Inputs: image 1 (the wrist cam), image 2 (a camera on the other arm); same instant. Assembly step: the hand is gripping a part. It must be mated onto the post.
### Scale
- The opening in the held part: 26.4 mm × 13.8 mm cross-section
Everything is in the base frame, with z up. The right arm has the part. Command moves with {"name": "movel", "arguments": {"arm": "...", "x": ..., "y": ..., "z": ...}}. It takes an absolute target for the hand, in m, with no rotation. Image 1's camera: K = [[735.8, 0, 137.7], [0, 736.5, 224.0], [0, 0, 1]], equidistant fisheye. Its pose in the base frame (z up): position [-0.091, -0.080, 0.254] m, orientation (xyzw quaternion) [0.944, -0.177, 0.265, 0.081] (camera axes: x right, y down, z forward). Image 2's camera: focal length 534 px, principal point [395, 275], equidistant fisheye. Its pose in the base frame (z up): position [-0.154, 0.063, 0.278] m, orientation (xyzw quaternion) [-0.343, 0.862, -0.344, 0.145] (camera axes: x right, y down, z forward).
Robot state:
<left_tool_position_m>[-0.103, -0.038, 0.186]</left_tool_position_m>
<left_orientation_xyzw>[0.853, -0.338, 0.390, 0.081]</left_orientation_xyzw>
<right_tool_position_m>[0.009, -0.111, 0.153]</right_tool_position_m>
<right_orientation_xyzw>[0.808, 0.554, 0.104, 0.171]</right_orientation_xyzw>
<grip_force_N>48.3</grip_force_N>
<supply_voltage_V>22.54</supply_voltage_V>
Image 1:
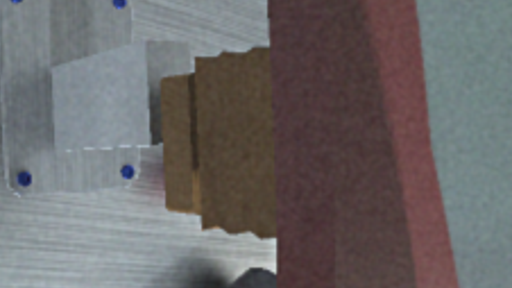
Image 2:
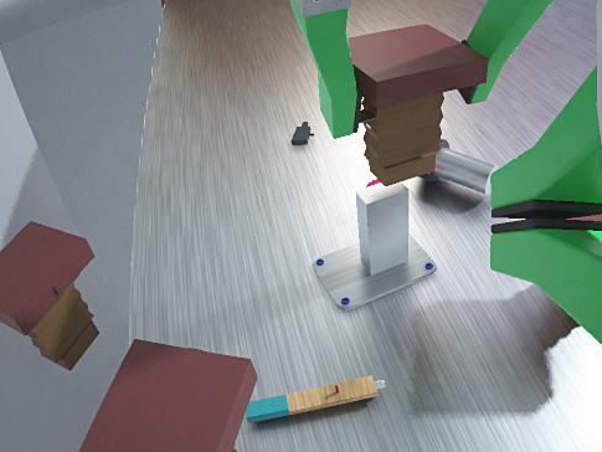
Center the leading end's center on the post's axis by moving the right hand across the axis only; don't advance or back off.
{"name": "movel", "arguments": {"arm": "right", "x": 0.012, "y": -0.098, "z": 0.153}}
